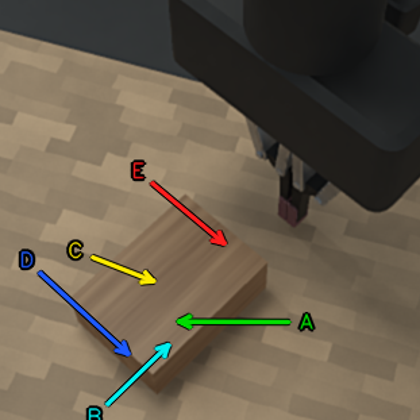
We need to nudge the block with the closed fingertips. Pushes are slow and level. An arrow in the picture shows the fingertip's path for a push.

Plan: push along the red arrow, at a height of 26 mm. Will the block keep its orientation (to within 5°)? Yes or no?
No
